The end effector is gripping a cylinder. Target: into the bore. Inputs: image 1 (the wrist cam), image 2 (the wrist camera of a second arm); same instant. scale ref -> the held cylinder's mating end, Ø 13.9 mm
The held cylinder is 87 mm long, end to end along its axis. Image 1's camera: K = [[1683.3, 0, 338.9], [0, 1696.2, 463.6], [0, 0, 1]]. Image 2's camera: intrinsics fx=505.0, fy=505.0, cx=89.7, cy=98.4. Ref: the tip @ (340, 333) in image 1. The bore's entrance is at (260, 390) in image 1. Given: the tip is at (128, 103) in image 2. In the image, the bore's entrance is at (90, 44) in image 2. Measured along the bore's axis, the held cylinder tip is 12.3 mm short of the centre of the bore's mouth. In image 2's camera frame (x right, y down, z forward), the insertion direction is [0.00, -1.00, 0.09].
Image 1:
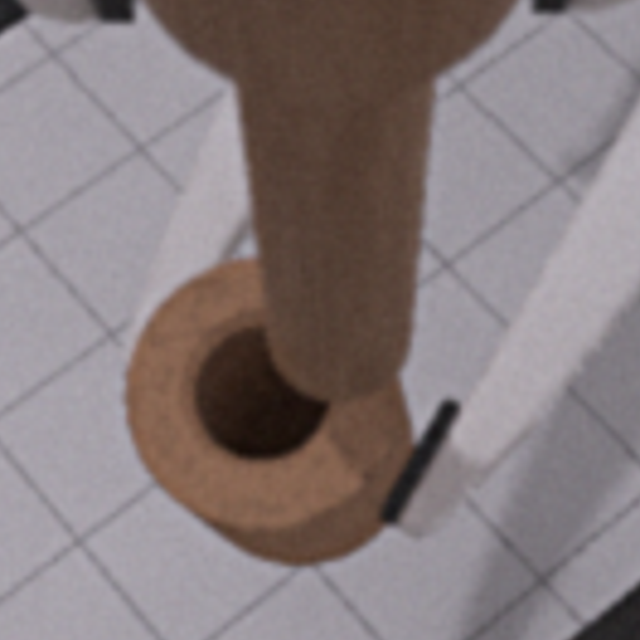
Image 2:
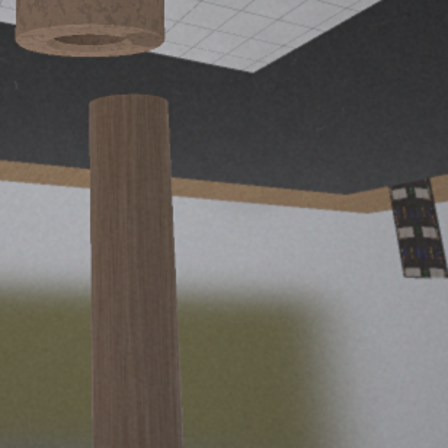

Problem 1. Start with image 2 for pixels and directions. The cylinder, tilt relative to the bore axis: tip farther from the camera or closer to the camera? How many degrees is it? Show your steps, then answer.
Tip at (128, 103)
50 mm back along its center line: (137, 419)
If it were straight, that would be at (130, 399)
The difference has a component of 23.7 px closer to the camera
At about 3.21 px/mm, that's 23.7 / 3.21 = 7.4 mm
Its back end leans asin(7.4 / 50) = 9° that way, so its tip points farther from the camera
Answer: 9° farther
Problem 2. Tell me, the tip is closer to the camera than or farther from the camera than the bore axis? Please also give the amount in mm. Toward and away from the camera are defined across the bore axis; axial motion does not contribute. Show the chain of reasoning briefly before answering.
Image 2: tip at (128, 103), bore at (90, 44)
Image 1: tip at (340, 333), bore at (260, 390)
Let g be the gap along the axis, d the offset away from image 2's camera, and s the offset to the right in image 2
s ≈ 7.1 mm
In image 2 it looks 10.6 mm out along the axis: 0.98 g + 0.2 d - 0.01 s = 10.6
In image 1 it looks 9.4 mm across the axis (right is positive): -0.87 d + 0.49 s = 9.4
Solving: g = 12.3 mm, d = -6.8 mm
Answer: 6.8 mm closer
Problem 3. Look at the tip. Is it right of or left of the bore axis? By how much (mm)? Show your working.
Tip at (128, 103), bore at (90, 44)
Gap along the axis ≈ 12.3 mm
Pushed straight in, it lands at (127, 36)
Its miss has a component of 37.7 px right
Scale that way ≈ 5.34 px/mm
Offset = 37.7 / 5.34 = 7.1 mm
Answer: 7.1 mm right
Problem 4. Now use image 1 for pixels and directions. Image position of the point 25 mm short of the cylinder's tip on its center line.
(338, 222)
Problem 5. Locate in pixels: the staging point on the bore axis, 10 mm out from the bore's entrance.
(246, 369)
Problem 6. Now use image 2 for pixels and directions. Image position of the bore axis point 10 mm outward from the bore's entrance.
(90, 95)
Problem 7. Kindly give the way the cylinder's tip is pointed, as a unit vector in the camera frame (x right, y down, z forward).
[-0.01, -0.97, 0.24]
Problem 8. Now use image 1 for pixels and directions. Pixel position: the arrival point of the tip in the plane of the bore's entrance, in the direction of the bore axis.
(351, 361)
